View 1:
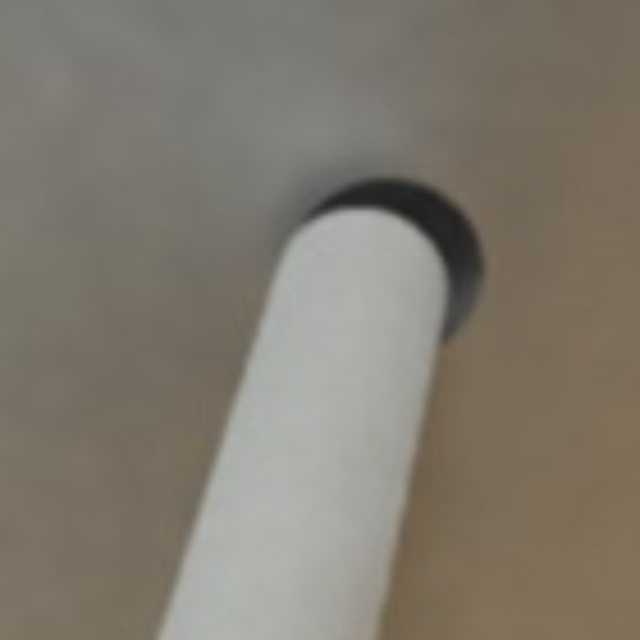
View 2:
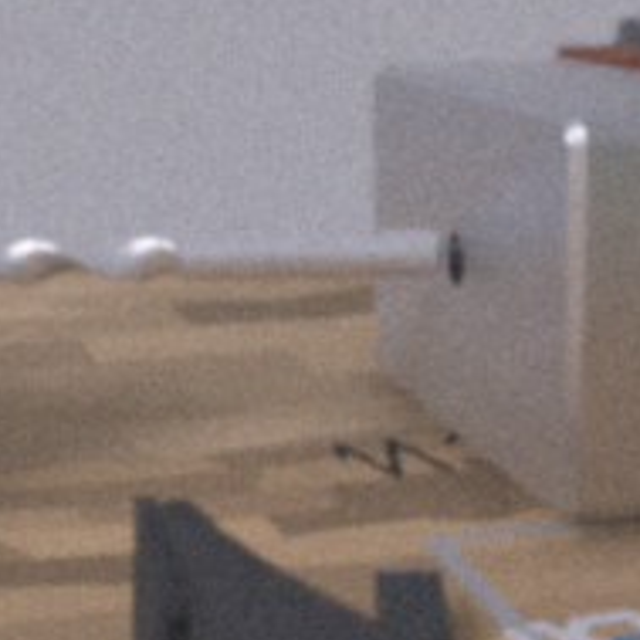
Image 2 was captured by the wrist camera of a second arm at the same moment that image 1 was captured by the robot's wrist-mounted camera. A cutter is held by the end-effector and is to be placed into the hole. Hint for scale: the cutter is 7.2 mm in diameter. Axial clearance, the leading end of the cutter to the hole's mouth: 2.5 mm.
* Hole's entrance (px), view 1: [386, 270]
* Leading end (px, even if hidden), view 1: [363, 280]
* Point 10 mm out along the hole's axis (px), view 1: [396, 347]
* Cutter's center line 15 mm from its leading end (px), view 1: [321, 439]
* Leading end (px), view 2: [438, 253]
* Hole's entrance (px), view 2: [455, 259]
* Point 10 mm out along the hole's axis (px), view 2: [393, 263]
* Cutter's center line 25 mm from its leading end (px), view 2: [275, 256]
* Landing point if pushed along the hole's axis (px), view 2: [454, 252]
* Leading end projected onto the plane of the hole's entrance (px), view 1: [362, 262]
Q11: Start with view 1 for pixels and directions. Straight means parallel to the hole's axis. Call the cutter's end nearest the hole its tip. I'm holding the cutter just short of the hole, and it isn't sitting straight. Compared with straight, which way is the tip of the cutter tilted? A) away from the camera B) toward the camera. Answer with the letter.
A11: B
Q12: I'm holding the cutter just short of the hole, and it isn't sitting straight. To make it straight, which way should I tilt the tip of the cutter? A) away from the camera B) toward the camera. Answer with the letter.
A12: A
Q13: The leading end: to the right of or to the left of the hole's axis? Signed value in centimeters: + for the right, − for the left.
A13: -0.10
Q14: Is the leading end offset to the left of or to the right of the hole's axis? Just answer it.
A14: Left
